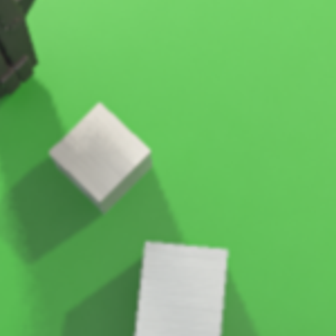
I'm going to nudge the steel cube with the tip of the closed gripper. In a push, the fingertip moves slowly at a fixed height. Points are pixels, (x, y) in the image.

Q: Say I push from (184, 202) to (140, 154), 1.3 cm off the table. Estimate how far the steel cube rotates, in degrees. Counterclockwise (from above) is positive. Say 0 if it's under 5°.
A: 21
